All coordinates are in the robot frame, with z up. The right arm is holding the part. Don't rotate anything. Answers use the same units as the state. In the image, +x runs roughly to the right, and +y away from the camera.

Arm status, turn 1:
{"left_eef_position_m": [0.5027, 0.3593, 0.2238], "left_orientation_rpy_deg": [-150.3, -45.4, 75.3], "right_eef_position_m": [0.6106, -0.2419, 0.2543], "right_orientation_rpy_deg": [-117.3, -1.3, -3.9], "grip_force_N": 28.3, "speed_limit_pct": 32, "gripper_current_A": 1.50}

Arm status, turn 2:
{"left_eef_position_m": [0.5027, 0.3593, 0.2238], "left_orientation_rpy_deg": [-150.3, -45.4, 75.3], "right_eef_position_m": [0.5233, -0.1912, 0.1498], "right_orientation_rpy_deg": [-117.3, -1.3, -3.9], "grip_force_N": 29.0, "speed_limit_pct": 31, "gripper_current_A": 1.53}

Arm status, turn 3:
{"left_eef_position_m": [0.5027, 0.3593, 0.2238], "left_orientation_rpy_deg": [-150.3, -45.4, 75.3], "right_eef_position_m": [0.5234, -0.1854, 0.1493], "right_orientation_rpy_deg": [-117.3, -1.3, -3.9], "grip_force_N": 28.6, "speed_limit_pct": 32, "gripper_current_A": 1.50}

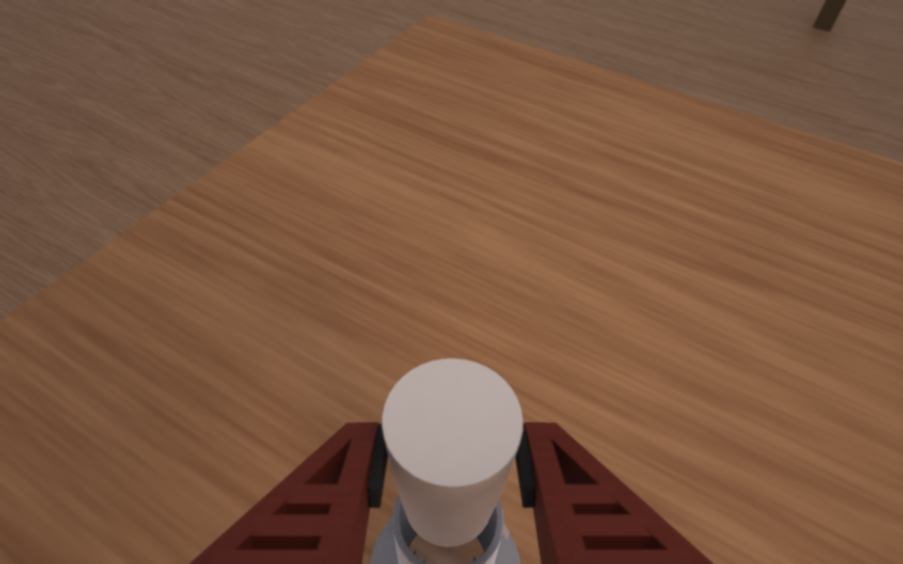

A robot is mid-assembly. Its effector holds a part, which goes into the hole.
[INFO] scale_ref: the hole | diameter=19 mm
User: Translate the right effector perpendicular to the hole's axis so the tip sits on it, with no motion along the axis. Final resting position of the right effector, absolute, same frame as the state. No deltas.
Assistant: [0.5235, -0.1854, 0.1493]
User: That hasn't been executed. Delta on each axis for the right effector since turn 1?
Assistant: [-0.0872, 0.0565, -0.1050]
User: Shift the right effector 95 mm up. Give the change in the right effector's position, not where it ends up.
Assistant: [0.0000, 0.0000, 0.0950]
